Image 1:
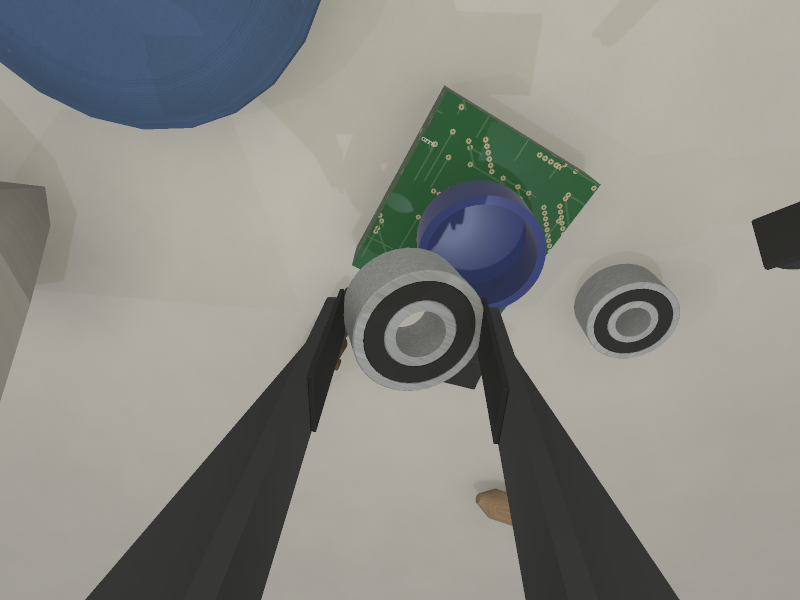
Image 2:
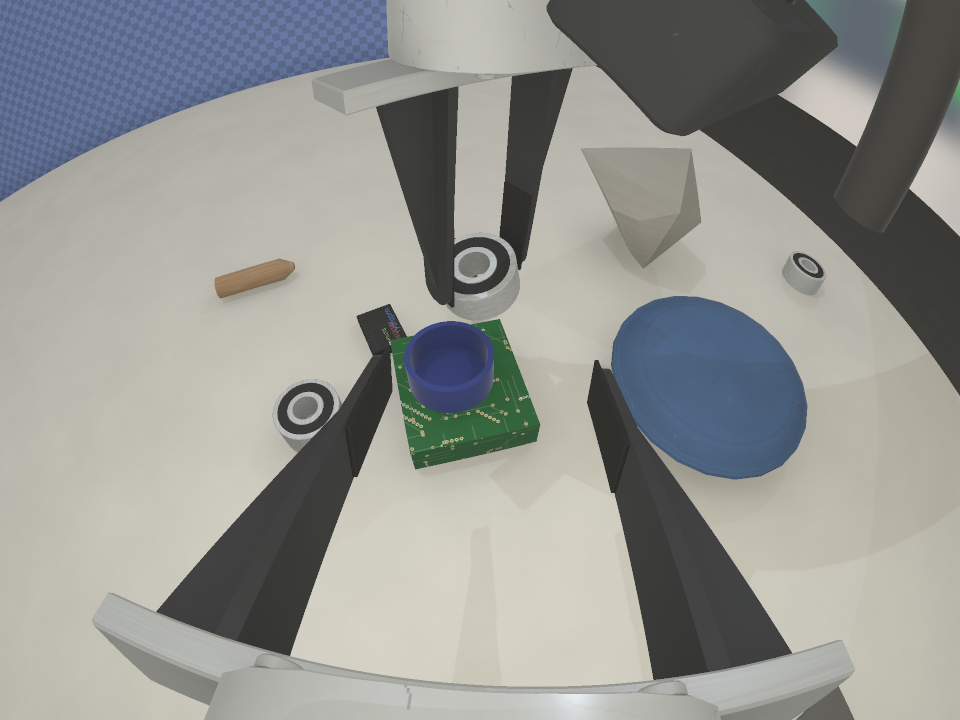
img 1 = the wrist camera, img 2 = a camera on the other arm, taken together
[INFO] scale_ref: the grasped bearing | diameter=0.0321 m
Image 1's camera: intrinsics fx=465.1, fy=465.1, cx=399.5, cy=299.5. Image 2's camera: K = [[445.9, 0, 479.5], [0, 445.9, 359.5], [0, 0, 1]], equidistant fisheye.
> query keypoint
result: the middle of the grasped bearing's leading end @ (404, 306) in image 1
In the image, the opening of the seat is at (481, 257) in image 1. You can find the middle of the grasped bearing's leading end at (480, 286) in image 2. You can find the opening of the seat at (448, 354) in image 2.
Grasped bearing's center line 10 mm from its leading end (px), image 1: (415, 324)
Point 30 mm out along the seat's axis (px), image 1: (497, 310)
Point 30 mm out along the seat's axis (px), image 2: (444, 302)
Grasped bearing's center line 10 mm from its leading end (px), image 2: (476, 271)
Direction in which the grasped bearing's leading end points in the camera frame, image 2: [0.17, 0.41, 0.89]
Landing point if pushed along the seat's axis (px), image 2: (480, 321)
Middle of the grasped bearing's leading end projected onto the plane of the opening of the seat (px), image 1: (405, 271)
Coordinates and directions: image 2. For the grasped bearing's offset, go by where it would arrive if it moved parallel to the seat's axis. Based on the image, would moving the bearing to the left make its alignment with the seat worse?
No
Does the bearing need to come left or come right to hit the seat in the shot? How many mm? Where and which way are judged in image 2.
Left, 14 mm
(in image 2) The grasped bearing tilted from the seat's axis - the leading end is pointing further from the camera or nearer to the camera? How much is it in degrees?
13 degrees further
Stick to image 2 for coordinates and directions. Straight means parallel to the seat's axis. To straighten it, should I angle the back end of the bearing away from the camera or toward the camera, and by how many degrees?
Away from the camera, 13 degrees
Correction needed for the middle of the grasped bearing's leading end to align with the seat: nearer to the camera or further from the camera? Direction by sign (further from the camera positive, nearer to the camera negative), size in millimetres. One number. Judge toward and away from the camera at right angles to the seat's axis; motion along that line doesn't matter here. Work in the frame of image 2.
-18
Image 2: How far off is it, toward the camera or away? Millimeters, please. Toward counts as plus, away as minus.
-18 mm
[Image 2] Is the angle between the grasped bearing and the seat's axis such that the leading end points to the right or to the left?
Right
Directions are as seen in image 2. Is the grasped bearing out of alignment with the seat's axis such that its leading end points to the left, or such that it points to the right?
Right
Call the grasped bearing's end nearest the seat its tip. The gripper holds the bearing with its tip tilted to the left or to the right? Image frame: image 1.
The tip is tilted to the left.
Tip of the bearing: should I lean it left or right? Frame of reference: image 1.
Right.
